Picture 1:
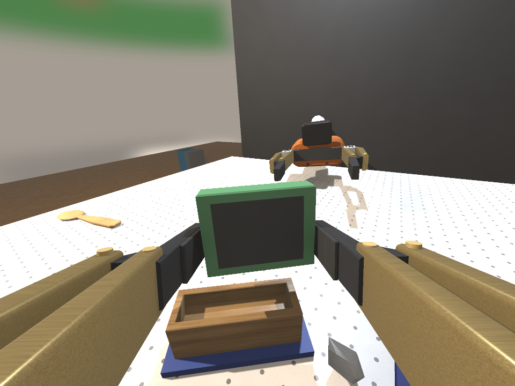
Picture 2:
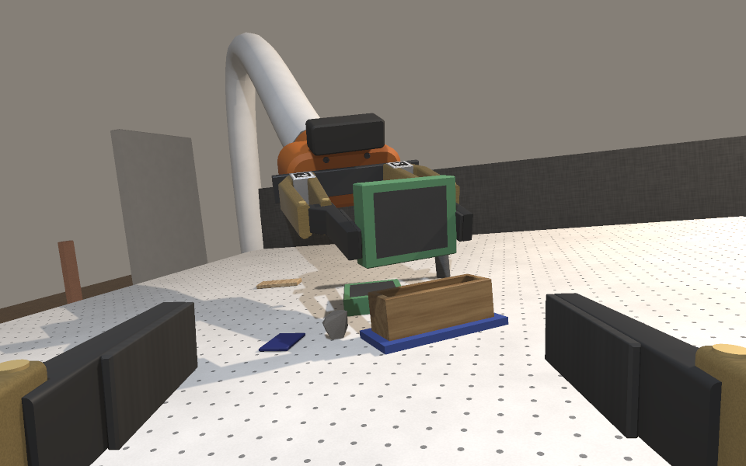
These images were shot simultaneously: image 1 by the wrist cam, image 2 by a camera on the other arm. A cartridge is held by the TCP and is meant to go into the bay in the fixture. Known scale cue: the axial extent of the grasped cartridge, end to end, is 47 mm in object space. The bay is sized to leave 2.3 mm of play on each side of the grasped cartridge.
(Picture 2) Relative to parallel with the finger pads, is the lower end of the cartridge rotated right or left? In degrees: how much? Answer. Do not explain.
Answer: Left, 2 degrees

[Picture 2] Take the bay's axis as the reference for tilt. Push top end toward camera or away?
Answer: away

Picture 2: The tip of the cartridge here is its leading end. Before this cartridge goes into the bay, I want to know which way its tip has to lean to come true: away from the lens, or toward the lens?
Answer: Toward the lens

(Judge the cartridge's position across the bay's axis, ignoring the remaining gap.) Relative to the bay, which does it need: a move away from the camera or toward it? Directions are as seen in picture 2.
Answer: away

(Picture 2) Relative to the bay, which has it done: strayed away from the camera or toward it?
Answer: toward

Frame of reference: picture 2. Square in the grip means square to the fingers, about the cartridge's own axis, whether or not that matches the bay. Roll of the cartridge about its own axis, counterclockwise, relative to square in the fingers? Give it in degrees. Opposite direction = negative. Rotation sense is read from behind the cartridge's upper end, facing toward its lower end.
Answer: 6
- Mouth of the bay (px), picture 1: [235, 300]
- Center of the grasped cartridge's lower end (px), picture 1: [260, 264]
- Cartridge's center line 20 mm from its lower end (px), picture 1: [259, 233]
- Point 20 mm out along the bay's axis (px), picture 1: [232, 274]
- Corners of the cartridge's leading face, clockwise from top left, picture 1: [211, 264], [305, 253], [312, 264], [209, 277]
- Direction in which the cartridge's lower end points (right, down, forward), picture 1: [0.06, 0.96, 0.28]
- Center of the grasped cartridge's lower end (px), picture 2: [408, 258]
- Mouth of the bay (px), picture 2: [429, 285]
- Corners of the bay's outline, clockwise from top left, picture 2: [376, 292], [465, 275], [481, 278], [389, 296]
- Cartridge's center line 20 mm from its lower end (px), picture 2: [406, 225]
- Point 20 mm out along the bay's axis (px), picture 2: [427, 253]
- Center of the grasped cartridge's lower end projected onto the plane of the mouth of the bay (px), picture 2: [411, 291]
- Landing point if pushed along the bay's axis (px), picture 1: [262, 288]
